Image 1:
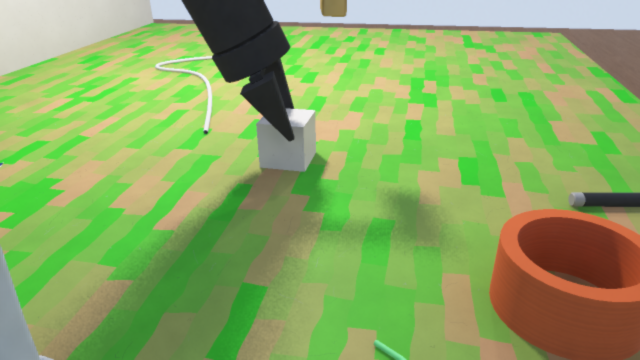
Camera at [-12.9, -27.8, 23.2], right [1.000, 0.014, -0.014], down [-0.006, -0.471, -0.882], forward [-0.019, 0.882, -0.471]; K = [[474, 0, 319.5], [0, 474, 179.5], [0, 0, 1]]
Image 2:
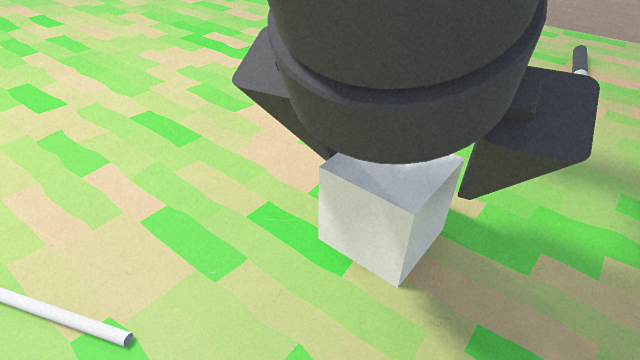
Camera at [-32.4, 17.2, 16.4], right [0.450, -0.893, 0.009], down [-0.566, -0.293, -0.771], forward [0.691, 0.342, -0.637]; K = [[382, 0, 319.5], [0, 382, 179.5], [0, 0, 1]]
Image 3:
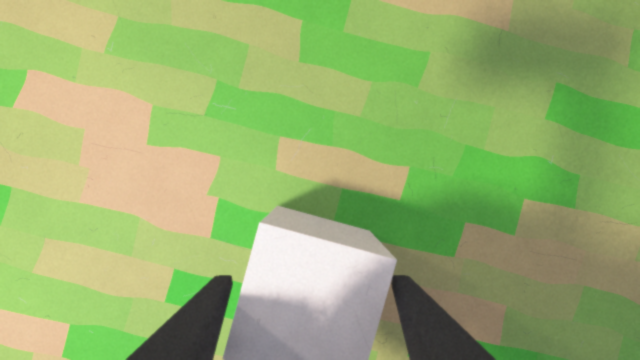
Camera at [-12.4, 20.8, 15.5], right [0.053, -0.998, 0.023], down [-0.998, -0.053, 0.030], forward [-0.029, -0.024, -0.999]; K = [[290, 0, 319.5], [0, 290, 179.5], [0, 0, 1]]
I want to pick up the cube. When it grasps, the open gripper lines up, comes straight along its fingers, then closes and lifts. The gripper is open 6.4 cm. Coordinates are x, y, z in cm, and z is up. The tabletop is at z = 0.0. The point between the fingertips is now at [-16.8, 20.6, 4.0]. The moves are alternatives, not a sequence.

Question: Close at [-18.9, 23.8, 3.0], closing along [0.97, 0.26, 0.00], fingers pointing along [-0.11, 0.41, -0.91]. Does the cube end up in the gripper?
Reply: No.

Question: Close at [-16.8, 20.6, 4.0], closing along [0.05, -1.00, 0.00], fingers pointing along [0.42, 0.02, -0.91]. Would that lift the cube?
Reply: Yes.
